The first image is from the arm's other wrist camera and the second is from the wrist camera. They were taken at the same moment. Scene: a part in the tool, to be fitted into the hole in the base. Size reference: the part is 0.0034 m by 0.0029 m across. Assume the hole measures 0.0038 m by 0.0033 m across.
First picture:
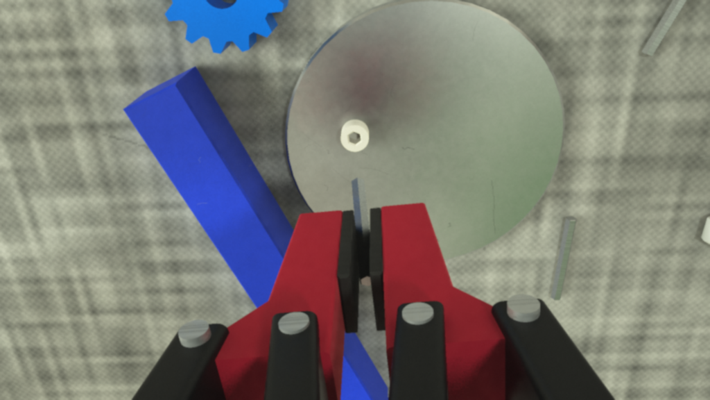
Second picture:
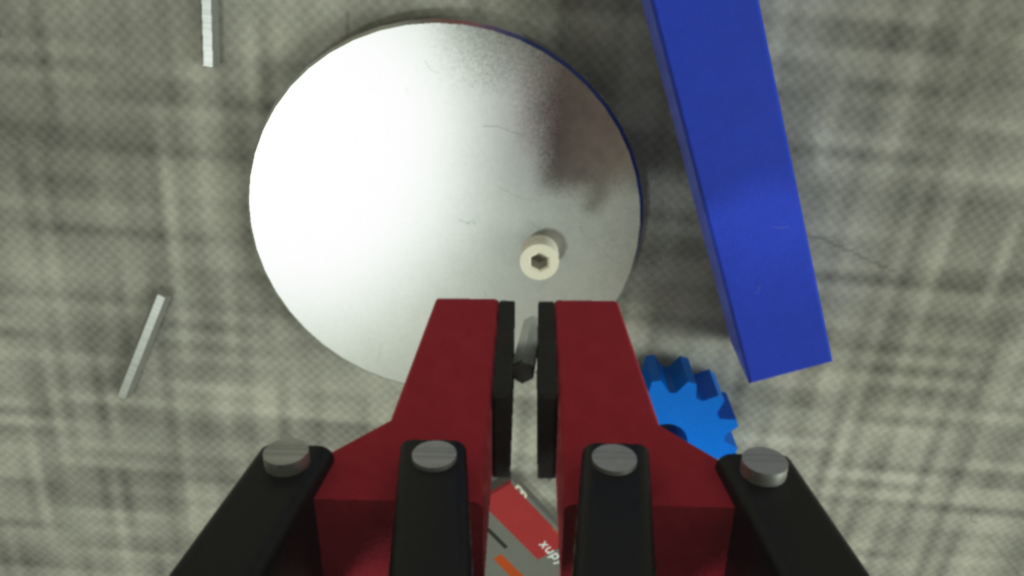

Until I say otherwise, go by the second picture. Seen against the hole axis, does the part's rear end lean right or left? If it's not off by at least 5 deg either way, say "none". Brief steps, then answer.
Leading end at [532, 324]
30 mm back along its center line: [522, 371]
If it were straight, that would be at [532, 428]
The difference has a component of 9.4 px left
At about 7.36 px/mm, that's 9.4 / 7.36 = 1.3 mm
Its rear end leans asin(1.3 / 30) = 2° that way, so its leading end points right
Answer: none

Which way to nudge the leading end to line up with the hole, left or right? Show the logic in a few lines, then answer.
Leading end at [532, 324], hole at [539, 262]
Gap along the axis ≈ 28.1 mm
Pushed straight in, it lands at [532, 257]
Its miss has a component of 6.6 px left
Scale that way ≈ 4.99 px/mm
Offset = 6.6 / 4.99 = 1.3 mm
Answer: right

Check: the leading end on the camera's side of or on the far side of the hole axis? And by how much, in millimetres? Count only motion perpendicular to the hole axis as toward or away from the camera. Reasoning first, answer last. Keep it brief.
The second picture: leading end at [532, 324], hole at [539, 262]
The first picture: leading end at [358, 182], hole at [354, 138]
Let g be the gap along the axis, d the offset away from the second picture's camera, and s the offset to the right in the second picture
s ≈ -1.3 mm
In the second picture it looks 10.6 mm out along the axis: 0.41 g + 0.91 d + 0.01 s = 10.6
In the first picture it looks 10.2 mm out along the axis: 0.34 g - 0.92 d + 0.19 s = 10.2
Solving: g = 28.1 mm, d = -1.0 mm
Answer: 1.0 mm to the camera's side

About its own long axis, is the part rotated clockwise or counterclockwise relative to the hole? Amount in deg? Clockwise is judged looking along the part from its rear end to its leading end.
1 deg clockwise

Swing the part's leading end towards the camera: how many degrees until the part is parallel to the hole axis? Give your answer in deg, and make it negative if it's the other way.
16

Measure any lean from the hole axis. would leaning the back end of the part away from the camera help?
yes
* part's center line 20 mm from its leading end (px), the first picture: [363, 243]
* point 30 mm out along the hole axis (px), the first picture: [351, 182]
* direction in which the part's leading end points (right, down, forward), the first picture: [-0.06, -0.67, 0.74]
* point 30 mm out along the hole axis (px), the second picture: [540, 335]
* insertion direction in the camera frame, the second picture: [0.02, -0.44, 0.90]
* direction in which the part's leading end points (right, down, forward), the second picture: [0.07, -0.17, 0.98]
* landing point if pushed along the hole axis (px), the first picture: [359, 141]

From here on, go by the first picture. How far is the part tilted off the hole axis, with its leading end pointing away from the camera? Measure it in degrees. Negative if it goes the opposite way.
-16

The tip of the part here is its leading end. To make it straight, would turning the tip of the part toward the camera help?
No
